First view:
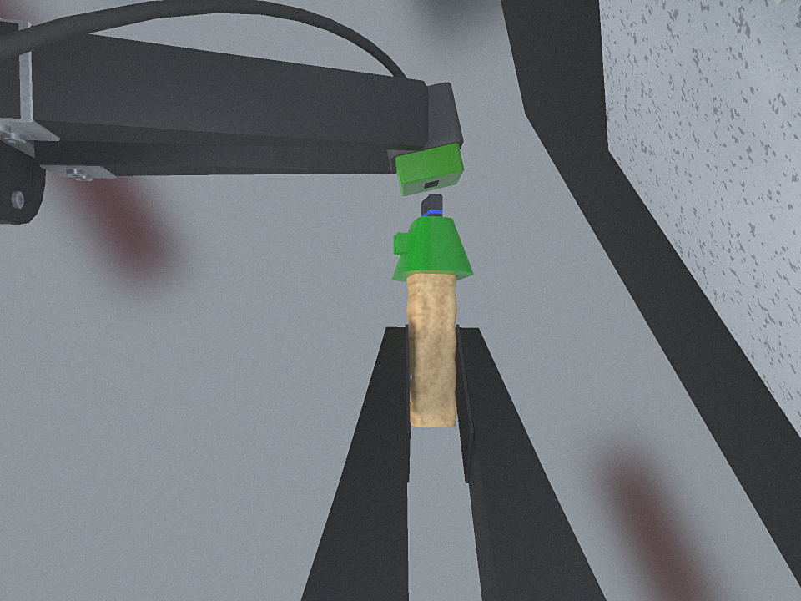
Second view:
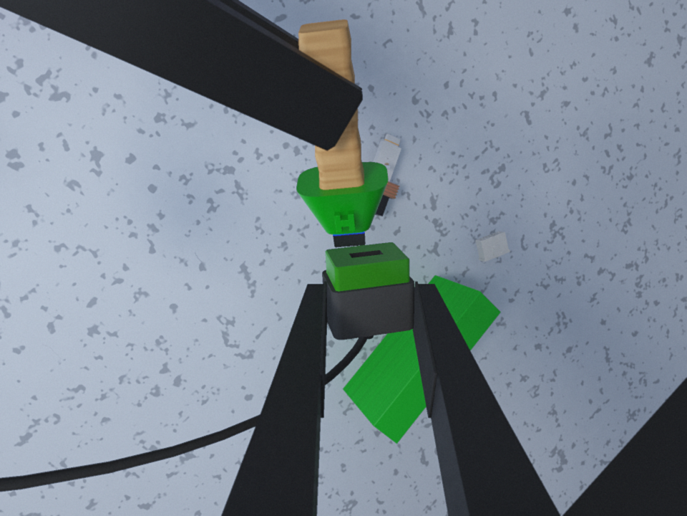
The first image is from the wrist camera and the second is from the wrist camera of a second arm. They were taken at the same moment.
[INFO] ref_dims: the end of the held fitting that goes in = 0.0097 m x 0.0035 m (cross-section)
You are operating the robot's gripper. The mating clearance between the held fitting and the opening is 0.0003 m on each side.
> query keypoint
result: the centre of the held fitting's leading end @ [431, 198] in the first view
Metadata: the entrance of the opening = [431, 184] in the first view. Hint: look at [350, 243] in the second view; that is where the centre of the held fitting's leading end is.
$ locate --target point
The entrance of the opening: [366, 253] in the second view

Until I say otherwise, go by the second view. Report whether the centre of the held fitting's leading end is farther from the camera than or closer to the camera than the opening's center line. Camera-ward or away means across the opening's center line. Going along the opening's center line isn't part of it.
Closer
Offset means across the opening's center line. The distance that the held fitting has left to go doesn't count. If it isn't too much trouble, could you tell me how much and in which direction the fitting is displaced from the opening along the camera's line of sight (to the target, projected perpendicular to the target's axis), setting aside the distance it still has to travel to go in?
2.4 mm toward the camera
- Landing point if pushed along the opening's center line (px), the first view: [427, 182]
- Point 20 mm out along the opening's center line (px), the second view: [364, 192]
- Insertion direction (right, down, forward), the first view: [-0.22, -0.98, -0.03]
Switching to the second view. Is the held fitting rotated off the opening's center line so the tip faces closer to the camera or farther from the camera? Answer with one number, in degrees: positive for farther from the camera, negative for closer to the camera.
14
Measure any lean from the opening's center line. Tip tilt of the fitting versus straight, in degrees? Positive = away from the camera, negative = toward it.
+14°
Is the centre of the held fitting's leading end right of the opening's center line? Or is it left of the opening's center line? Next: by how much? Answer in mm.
Left, 4.9 mm
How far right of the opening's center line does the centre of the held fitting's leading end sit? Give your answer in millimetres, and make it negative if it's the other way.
-4.9
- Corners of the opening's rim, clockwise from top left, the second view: [348, 253], [379, 250], [383, 254], [351, 257]
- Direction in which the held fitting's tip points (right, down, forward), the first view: [0.01, -1.00, 0.08]
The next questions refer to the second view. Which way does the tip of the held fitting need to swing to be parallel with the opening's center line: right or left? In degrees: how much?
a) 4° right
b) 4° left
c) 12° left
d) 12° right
b
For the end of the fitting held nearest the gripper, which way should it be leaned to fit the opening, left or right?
right
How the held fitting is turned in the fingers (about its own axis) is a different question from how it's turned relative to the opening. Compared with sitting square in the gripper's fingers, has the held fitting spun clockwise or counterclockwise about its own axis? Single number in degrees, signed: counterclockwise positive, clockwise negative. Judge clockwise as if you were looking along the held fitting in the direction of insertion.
-13
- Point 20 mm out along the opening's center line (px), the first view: [446, 251]
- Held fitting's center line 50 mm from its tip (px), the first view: [431, 376]
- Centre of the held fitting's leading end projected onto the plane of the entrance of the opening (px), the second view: [350, 257]
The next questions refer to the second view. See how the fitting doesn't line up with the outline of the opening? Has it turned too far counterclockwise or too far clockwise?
clockwise
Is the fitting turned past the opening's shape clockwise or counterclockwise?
clockwise
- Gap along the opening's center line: 4.6 mm
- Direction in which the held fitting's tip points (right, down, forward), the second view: [0.11, 0.81, 0.57]
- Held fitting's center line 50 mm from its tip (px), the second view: [330, 81]
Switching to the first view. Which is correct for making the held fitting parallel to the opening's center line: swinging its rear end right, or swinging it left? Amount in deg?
Right, 12°
